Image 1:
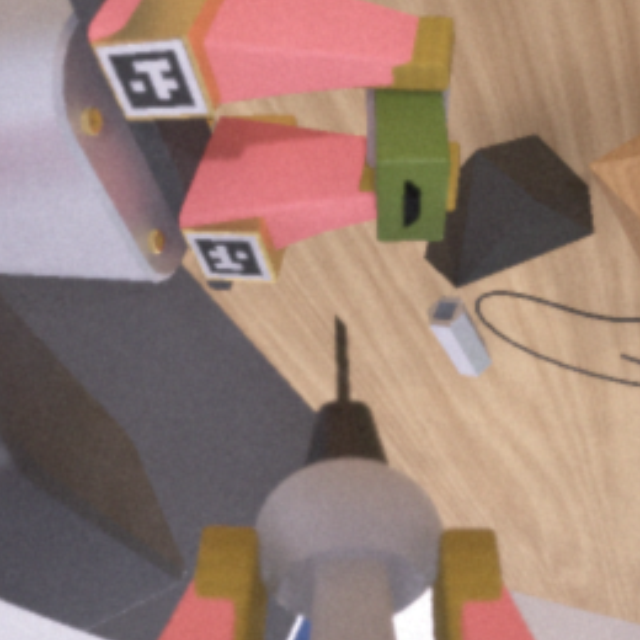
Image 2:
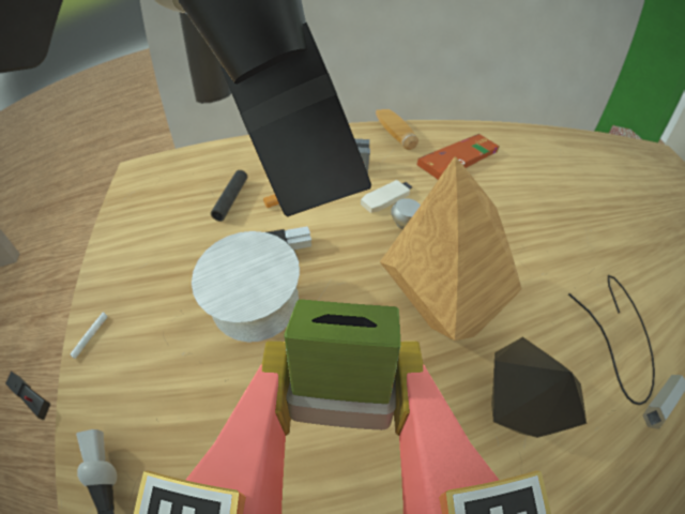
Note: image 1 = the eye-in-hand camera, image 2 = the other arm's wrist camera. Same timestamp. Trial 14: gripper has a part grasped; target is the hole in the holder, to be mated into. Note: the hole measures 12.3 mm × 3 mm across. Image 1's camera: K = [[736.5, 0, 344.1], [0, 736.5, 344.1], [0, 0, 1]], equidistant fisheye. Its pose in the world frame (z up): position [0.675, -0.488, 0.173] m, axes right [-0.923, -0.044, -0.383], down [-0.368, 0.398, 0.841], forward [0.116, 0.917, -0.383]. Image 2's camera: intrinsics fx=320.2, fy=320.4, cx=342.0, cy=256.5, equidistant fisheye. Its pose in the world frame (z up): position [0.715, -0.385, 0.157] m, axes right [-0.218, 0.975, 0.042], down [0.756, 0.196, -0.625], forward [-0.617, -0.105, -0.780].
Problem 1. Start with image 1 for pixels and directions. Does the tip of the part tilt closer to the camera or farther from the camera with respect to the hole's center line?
farther

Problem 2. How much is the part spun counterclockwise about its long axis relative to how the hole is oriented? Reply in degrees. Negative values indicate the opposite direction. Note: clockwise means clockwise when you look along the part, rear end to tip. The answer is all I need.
-2

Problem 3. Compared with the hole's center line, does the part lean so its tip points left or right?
left

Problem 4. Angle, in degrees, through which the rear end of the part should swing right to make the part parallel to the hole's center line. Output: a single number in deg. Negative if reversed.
-3

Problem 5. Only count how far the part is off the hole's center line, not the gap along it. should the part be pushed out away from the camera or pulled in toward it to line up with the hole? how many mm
pushed out away from the camera, 1.4 mm

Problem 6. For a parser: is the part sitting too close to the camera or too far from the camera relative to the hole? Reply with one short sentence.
It is too close to the camera.

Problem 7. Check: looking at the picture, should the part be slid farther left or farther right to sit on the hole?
Farther right
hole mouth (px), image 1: [411, 204]
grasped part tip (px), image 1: [341, 343]
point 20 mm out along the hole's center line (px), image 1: [417, 307]
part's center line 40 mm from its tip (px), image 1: [350, 579]
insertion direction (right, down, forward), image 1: [0.01, -0.87, 0.49]
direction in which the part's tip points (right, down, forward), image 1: [-0.03, -0.62, 0.79]
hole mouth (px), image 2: [344, 320]
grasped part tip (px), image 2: [328, 201]
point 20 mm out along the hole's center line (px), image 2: [347, 220]
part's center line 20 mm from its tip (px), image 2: [263, 43]
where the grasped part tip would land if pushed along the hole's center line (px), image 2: [329, 363]
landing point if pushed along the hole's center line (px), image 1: [343, 200]

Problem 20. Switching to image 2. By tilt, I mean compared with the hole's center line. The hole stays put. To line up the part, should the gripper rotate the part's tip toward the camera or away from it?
Rotate the tip 6° away from the camera.
